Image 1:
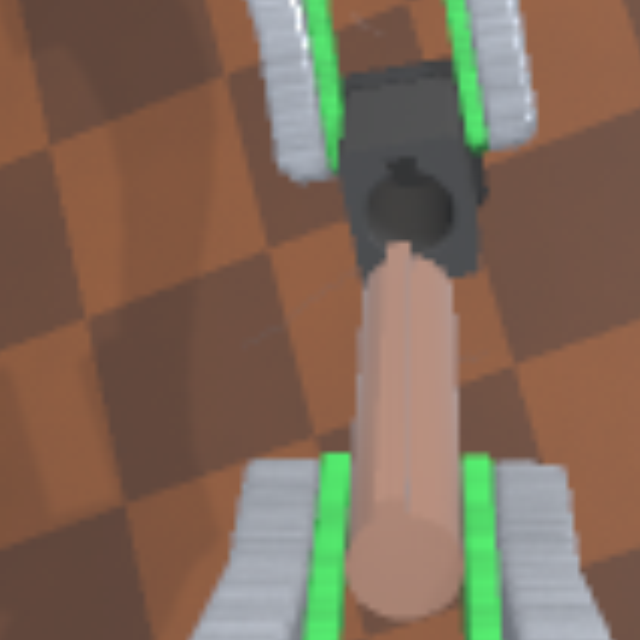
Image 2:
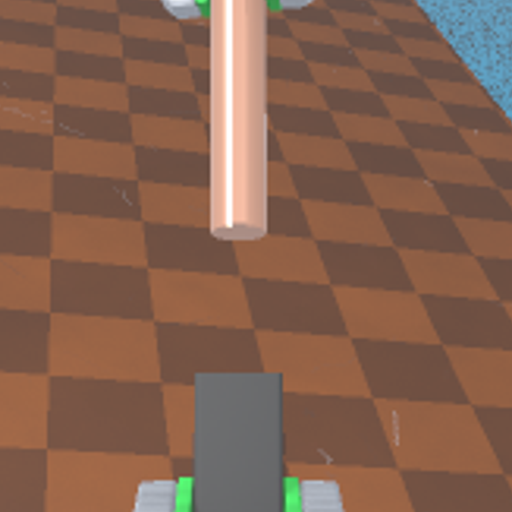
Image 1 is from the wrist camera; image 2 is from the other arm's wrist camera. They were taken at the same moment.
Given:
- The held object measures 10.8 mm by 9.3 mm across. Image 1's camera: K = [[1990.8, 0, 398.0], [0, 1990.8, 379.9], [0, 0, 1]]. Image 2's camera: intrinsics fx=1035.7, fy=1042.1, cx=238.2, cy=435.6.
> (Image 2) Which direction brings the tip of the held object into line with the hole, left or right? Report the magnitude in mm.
0 mm
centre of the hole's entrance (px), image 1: (409, 215)
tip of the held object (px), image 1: (408, 298)
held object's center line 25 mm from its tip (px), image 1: (406, 401)
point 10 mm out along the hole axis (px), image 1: (409, 246)
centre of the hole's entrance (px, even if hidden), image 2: (238, 380)
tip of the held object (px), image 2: (238, 233)
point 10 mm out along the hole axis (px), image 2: (238, 320)
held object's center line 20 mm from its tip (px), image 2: (238, 116)
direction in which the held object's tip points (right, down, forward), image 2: [0.00, 1.00, -0.08]
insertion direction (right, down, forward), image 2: [0.00, 1.00, -0.09]
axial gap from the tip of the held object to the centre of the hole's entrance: 25 mm
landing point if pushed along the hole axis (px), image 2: (238, 380)
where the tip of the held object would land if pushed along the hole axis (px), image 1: (409, 215)
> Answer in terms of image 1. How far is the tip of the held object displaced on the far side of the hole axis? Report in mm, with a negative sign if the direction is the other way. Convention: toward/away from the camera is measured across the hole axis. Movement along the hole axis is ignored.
0
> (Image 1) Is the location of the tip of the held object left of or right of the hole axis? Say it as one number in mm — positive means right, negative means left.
0
